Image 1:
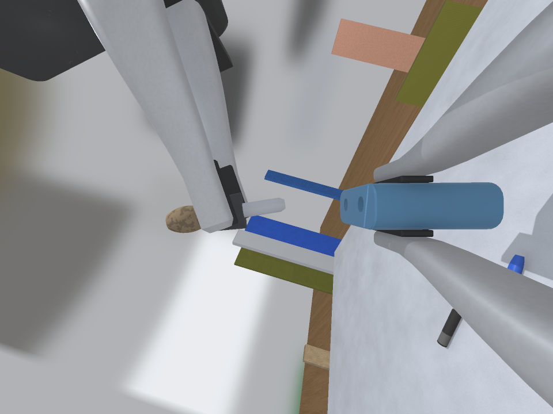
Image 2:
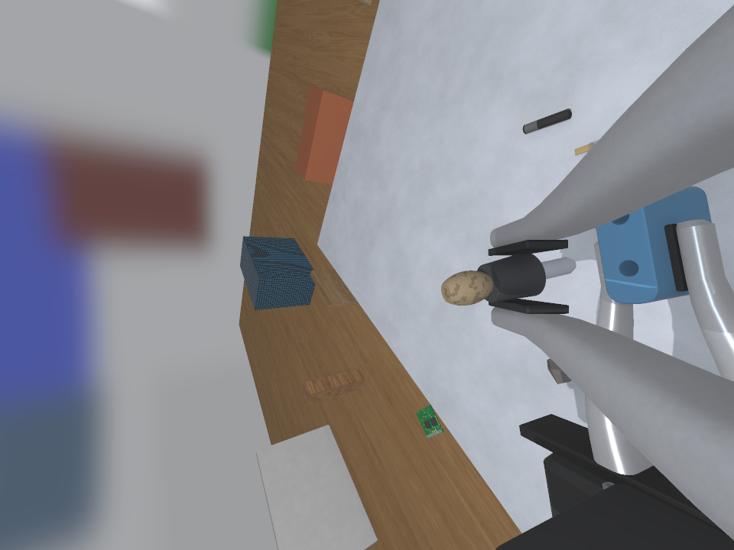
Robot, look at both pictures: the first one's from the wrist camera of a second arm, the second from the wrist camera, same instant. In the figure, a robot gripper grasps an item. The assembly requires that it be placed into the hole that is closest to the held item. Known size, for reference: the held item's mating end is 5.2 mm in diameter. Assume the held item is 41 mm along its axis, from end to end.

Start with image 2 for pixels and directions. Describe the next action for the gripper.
Tilt the item's rear end 5° toward the top of the picture and 9° toward the viewer, pivoting on its tip. Shift the item 3.4 mm toward the bottom of the picture. Then slide it straight in.
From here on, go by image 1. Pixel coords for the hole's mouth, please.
(360, 204)
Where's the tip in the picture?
(284, 203)
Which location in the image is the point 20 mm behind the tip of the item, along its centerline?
(229, 212)
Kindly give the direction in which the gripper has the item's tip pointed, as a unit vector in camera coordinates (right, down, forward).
[0.99, -0.16, 0.06]
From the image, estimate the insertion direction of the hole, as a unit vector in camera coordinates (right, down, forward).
[1.00, -0.01, -0.03]
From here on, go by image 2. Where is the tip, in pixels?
(571, 264)
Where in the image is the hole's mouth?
(628, 268)
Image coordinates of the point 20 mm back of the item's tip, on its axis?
(513, 277)
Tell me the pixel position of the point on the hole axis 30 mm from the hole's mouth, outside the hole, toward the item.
(562, 277)
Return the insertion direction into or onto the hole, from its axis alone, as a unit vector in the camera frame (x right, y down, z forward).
[0.94, -0.10, 0.32]
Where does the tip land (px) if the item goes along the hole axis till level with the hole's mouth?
(628, 258)
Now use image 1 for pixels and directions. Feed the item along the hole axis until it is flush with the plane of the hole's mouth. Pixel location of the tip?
(357, 203)
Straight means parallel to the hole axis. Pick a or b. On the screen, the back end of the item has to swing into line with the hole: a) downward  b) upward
b
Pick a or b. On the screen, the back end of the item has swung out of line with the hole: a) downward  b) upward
a
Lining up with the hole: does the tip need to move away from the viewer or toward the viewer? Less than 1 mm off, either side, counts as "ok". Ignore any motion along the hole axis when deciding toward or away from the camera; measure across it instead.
toward
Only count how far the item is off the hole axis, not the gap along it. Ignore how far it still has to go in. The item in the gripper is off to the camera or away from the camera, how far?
Away from the camera, 3.4 mm.
